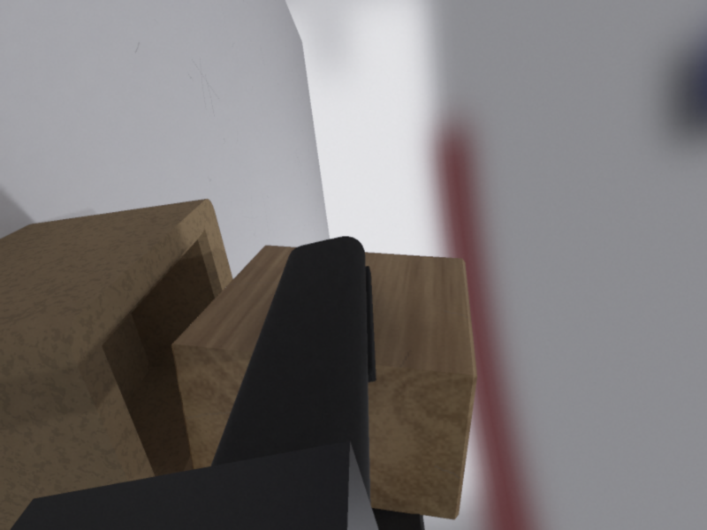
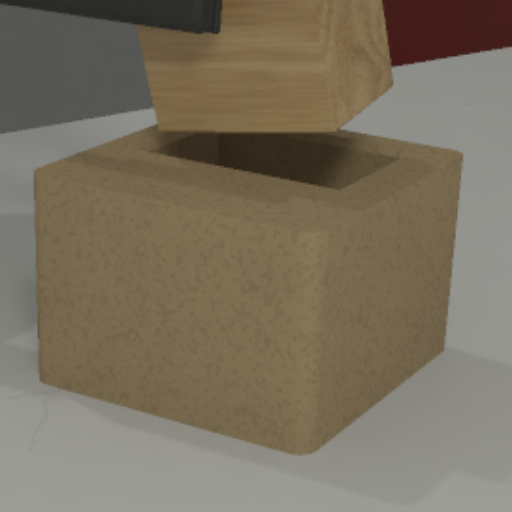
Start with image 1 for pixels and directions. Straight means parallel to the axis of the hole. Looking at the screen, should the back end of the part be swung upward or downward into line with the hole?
upward
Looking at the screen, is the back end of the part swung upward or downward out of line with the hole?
downward
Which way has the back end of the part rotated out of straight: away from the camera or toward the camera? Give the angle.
Toward the camera, 4°
